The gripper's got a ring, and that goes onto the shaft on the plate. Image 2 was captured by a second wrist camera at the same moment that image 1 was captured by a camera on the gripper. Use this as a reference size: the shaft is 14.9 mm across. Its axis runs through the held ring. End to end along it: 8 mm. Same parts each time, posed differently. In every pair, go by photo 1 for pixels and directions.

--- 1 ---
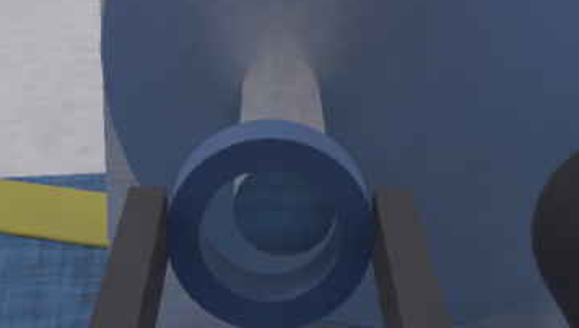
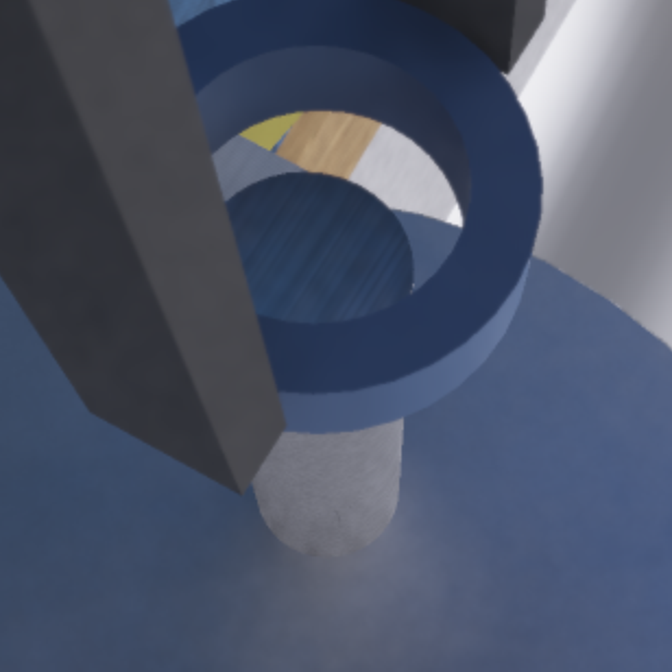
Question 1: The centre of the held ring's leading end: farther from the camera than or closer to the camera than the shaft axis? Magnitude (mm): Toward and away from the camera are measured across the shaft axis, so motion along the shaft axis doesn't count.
0 mm
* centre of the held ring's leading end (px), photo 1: x=269, y=212
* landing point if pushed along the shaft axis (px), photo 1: x=269, y=207
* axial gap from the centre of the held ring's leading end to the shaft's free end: 1 mm

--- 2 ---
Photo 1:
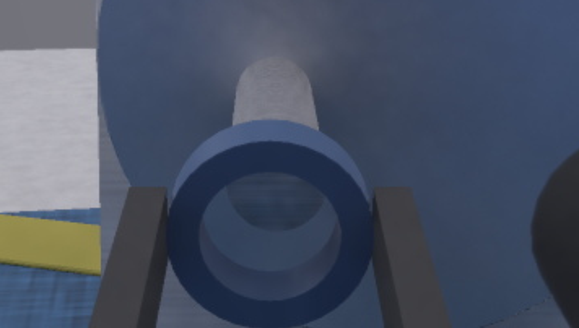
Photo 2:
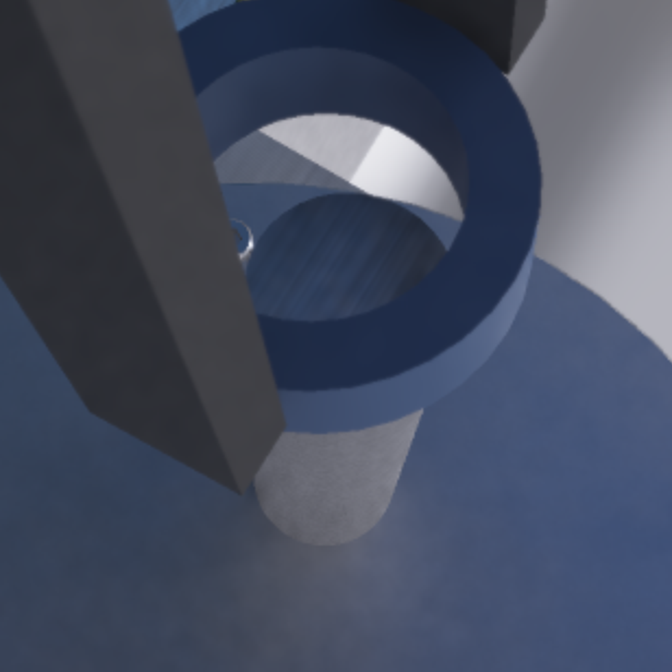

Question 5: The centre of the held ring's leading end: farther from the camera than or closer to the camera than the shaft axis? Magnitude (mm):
farther, 3 mm
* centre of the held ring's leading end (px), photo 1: x=269, y=210
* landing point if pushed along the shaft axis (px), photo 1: x=269, y=202
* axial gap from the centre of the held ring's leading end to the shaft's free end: 3 mm

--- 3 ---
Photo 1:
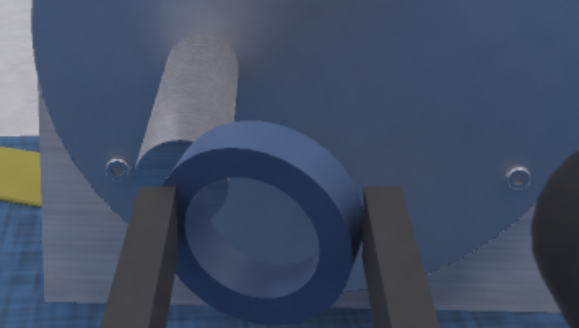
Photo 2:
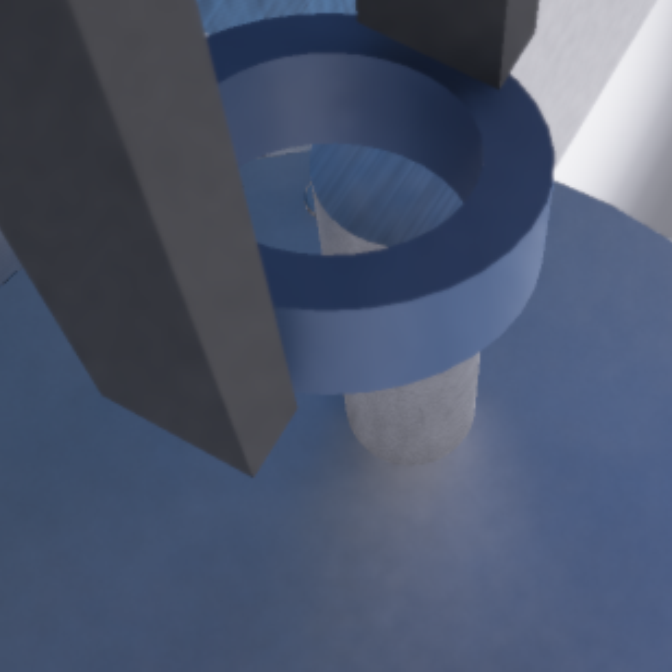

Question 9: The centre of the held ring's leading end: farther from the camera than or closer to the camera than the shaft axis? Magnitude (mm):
closer, 4 mm
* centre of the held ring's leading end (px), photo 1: x=267, y=207
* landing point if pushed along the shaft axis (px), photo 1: x=267, y=170
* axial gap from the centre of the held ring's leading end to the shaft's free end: 12 mm
